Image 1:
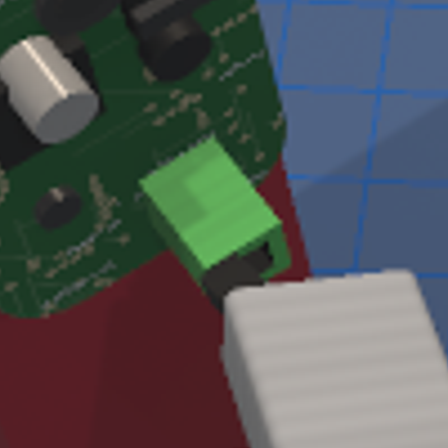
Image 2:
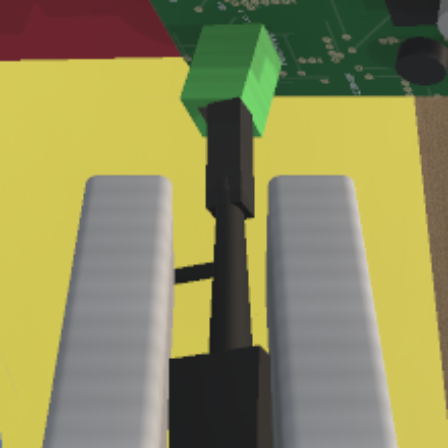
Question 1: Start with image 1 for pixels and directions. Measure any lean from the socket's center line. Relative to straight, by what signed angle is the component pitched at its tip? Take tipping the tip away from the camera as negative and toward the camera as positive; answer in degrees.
-12°
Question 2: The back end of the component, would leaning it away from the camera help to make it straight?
Yes
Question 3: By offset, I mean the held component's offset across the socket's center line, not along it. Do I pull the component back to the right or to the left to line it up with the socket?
right
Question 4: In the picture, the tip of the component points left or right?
left
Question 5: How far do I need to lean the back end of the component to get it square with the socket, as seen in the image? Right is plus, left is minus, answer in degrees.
-8°
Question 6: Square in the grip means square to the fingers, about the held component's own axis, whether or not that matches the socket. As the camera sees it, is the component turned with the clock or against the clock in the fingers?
against
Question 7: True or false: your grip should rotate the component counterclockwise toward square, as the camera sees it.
False
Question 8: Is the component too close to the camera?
Yes.
